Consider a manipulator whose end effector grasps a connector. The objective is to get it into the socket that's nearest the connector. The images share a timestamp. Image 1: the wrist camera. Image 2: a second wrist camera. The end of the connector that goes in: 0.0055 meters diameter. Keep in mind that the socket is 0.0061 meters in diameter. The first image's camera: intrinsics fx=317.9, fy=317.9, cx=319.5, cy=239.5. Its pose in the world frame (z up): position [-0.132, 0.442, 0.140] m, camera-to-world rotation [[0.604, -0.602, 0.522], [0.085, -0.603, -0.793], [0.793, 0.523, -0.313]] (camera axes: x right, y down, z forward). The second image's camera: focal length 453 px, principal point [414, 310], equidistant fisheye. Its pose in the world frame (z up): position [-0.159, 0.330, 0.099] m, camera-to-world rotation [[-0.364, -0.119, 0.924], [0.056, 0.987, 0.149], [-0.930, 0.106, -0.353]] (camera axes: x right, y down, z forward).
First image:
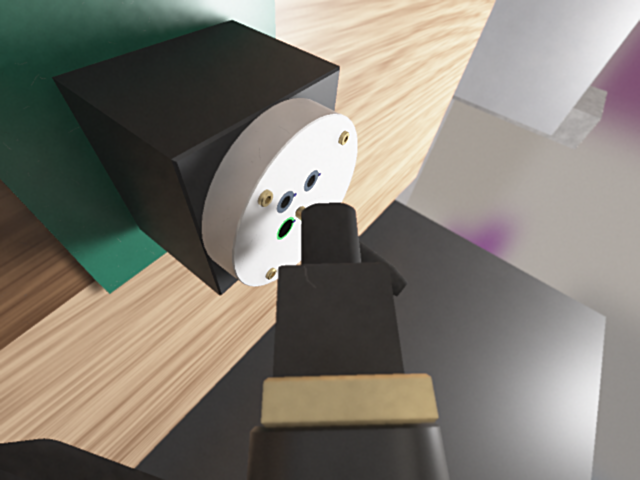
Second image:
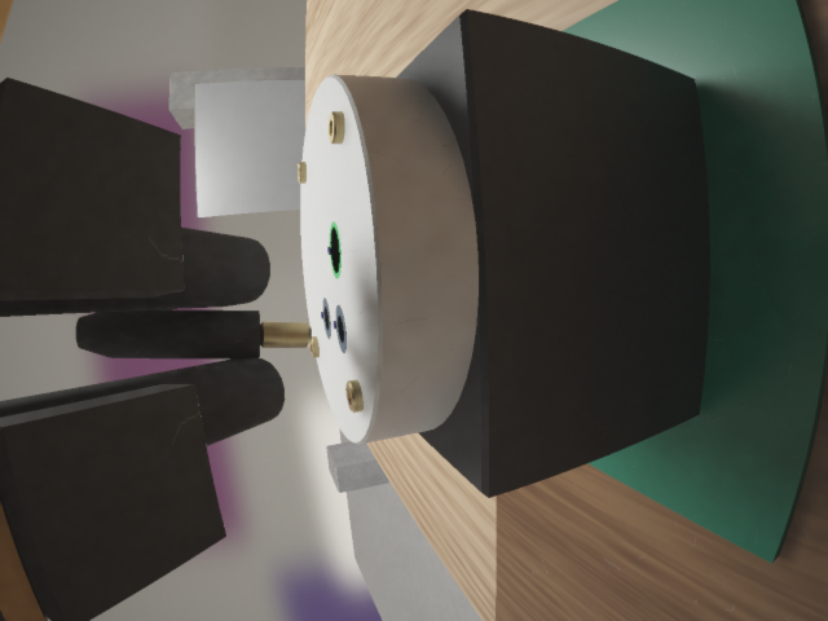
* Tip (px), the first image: [297, 210]
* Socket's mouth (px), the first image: [285, 202]
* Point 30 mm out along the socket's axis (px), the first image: [345, 240]
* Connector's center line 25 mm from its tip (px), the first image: [347, 247]
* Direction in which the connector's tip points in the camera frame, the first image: [-0.77, -0.60, 0.22]
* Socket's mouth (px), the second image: [341, 329]
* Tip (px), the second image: [310, 334]
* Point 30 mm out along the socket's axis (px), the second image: [202, 345]
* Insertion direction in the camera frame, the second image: [0.93, -0.11, 0.35]
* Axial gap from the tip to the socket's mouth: 6.8 mm
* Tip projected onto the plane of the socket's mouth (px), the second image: [341, 331]
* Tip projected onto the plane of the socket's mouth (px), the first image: [285, 201]
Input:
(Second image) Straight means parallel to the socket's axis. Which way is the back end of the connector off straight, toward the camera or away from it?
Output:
Toward the camera, by 1.7°.
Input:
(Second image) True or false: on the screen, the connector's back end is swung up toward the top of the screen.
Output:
True
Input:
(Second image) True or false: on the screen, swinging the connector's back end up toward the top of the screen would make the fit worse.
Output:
True
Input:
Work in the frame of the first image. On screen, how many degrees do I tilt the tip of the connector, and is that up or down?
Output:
4.4°, down
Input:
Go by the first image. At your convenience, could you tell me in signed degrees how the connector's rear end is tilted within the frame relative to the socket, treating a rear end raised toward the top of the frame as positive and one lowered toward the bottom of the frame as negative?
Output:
-4.4°
